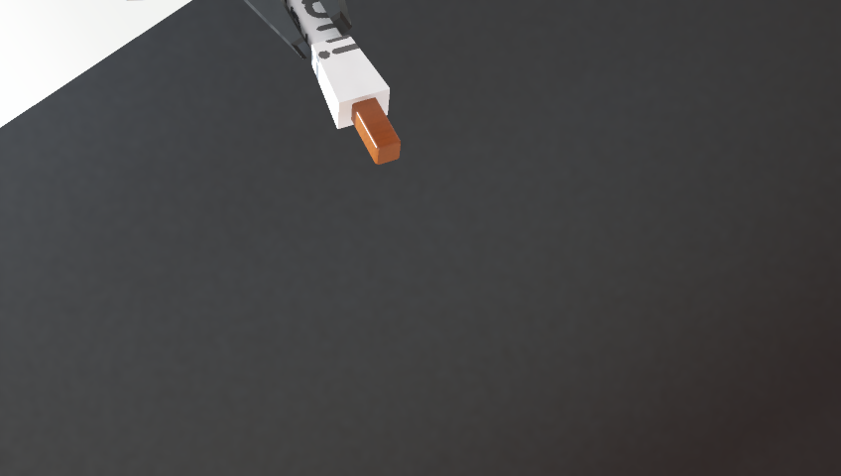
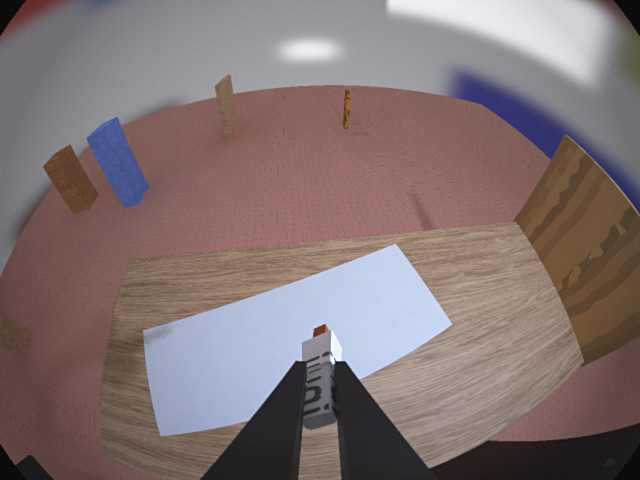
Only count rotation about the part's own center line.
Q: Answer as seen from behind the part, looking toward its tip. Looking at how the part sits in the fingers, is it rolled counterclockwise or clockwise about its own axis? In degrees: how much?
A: Counterclockwise, 27 degrees
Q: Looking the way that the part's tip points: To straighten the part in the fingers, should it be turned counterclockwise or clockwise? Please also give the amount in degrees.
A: Clockwise, 27 degrees
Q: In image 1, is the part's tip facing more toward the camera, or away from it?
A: Toward
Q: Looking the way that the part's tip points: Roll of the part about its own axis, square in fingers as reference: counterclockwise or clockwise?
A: Counterclockwise
